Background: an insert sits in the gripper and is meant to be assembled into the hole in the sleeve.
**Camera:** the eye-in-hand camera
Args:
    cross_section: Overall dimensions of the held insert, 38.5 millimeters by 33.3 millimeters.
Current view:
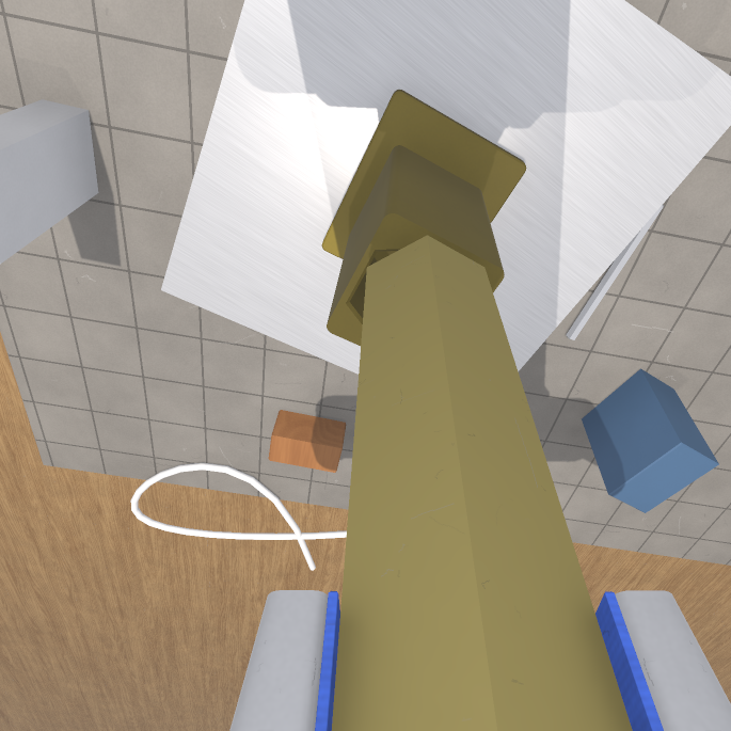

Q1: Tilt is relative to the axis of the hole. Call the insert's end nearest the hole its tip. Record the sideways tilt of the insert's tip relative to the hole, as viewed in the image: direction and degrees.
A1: Left, 2.4°

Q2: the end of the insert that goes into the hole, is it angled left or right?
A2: left

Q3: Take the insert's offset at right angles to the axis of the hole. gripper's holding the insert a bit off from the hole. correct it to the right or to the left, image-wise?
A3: to the left

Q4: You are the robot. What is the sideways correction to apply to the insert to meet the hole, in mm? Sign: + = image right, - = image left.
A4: -4 mm

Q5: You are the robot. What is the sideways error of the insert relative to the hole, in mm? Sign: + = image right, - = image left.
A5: +4 mm

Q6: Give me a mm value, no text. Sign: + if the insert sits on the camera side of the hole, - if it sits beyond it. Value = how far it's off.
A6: 5

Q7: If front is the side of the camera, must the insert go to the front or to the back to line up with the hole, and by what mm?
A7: To the back, 5 mm.

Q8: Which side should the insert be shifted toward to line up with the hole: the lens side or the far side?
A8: the far side
